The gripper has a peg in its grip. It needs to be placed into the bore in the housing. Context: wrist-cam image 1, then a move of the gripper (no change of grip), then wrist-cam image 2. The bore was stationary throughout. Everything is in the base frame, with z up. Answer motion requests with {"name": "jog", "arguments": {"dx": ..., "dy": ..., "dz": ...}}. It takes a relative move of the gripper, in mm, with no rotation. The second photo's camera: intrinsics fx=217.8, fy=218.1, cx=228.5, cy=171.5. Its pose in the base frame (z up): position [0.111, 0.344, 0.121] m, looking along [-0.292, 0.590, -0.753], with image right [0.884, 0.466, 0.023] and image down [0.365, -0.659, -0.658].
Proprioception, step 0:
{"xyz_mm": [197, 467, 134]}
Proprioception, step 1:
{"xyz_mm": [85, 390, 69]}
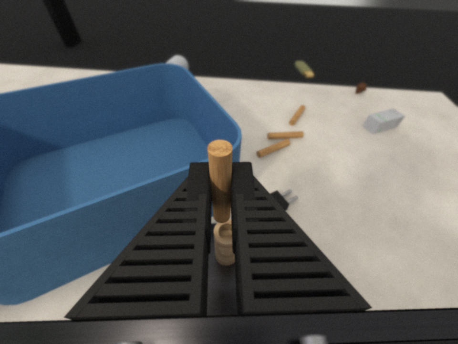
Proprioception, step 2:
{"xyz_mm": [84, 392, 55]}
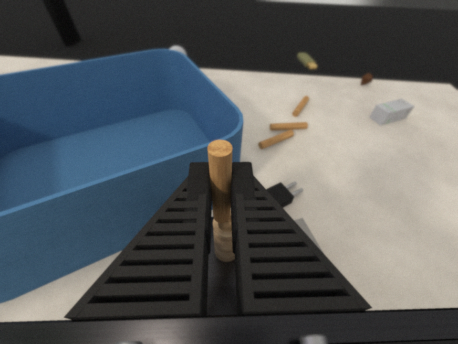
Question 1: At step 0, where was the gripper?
[197, 467, 134]
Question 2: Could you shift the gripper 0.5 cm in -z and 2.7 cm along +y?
{"name": "jog", "arguments": {"dx": 0, "dy": 27, "dz": -5}}
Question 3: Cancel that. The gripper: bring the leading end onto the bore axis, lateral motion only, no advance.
{"name": "jog", "arguments": {"dx": 0, "dy": 6, "dz": 0}}
